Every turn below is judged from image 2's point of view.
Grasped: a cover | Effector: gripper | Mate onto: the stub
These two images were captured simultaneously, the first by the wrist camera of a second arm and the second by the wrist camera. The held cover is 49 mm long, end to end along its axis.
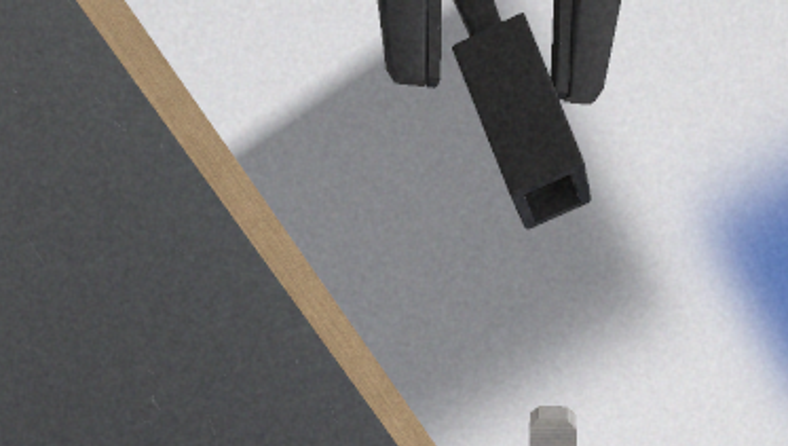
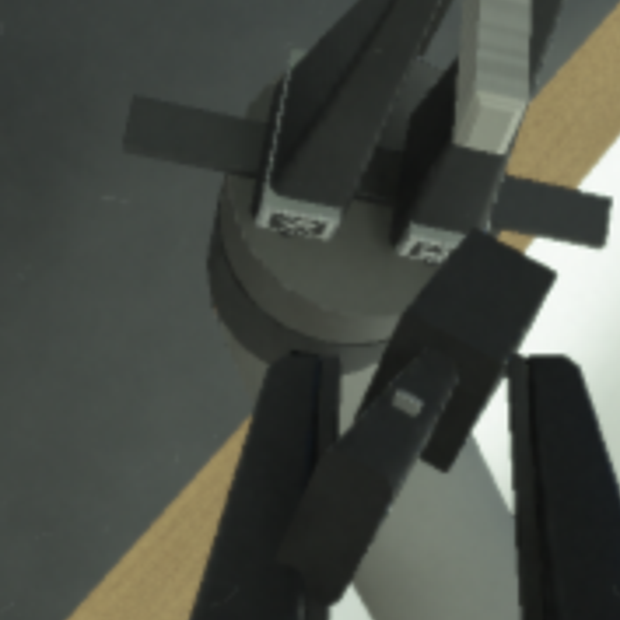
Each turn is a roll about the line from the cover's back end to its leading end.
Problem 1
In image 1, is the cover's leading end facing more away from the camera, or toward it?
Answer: toward
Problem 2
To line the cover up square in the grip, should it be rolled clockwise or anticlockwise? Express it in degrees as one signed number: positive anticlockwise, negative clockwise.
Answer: 23
